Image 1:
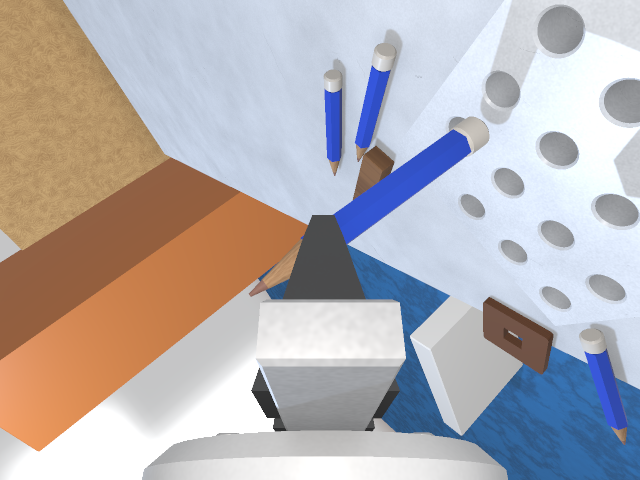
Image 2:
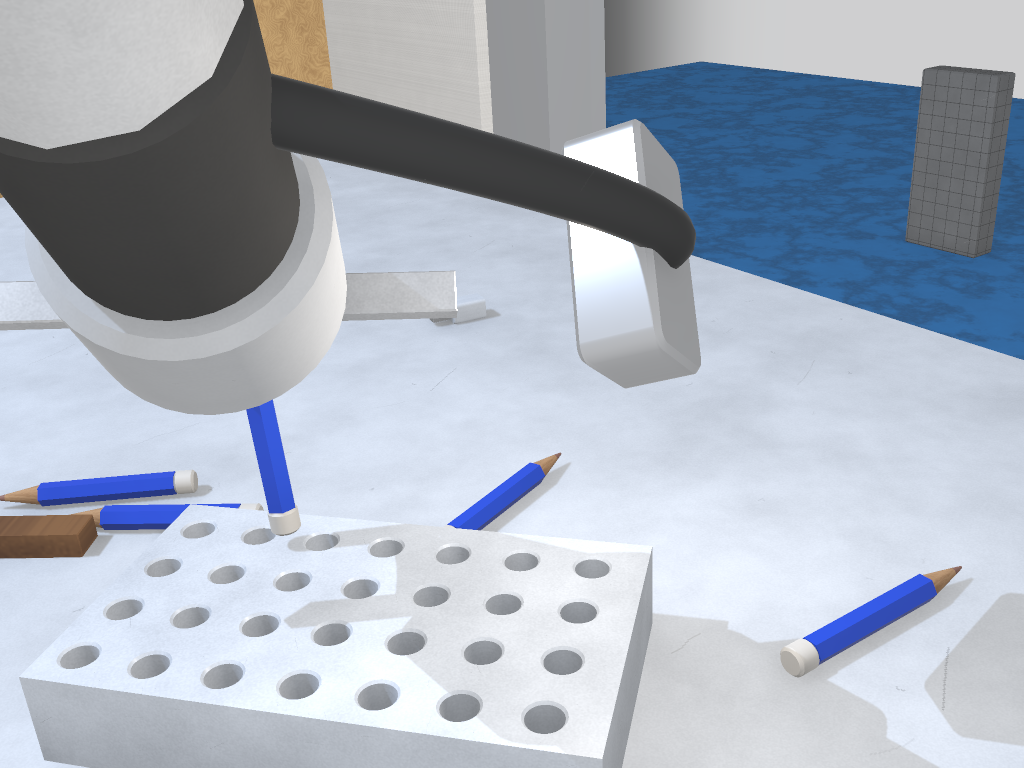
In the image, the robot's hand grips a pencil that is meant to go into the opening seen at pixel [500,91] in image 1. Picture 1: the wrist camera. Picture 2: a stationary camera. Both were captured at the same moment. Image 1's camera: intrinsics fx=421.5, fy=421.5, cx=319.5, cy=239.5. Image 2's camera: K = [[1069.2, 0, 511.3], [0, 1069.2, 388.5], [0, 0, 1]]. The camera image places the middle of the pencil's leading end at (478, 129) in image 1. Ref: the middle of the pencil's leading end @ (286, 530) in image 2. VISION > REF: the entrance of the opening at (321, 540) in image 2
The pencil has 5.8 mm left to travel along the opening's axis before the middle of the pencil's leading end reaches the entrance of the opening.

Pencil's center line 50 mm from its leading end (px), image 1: (355, 218)
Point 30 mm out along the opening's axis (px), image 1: (433, 144)
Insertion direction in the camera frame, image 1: [0.74, -0.60, 0.31]
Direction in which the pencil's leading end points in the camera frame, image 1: [0.79, -0.57, 0.22]
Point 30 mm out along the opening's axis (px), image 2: (310, 464)
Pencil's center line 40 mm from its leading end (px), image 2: (263, 422)
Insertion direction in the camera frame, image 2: [0.05, 0.91, 0.41]
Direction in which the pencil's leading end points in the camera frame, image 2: [0.12, 0.93, 0.34]
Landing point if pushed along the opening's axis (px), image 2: (289, 544)
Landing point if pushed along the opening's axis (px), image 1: (489, 120)

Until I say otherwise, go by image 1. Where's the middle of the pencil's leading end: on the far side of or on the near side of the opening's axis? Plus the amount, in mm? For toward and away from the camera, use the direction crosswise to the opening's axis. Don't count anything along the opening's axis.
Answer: Far side, 10 mm

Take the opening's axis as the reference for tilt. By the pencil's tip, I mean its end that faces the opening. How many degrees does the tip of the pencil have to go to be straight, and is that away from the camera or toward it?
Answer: 5°, away from the camera

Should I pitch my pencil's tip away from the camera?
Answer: Yes.
